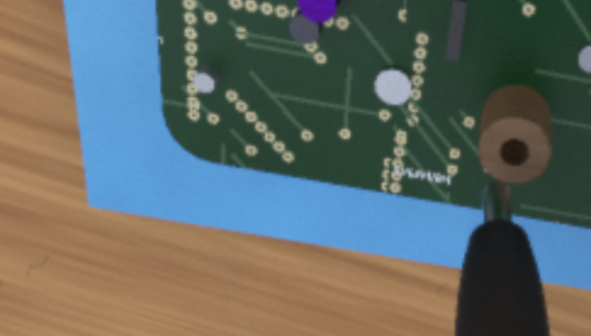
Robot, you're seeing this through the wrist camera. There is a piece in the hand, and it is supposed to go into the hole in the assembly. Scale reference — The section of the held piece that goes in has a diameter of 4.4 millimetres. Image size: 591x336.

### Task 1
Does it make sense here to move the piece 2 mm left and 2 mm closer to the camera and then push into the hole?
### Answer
Not yet. That move goes the wrong way. Tilt the piece's rear end 4° left and 8° closer to the camera, pivoting on its tip. Move the piece 2 mm right and 2 mm closer to the camera. Then slide it straight in.
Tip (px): (496, 192)
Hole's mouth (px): (514, 152)
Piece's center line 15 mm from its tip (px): (499, 256)
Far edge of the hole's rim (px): (513, 165)
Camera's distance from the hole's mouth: 16.0 cm
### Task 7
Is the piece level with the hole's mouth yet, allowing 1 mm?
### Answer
No
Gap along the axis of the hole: 10 mm
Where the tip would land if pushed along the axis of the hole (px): (499, 160)
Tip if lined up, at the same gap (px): (513, 184)
